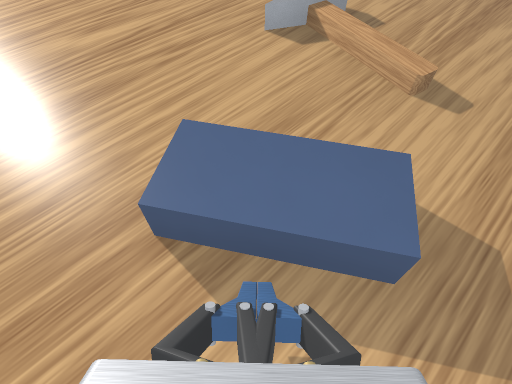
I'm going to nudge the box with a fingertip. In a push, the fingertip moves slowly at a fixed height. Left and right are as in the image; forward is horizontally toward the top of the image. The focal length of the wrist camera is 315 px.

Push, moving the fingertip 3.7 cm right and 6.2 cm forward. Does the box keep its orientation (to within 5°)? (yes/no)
no

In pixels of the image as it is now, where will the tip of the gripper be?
(316, 194)
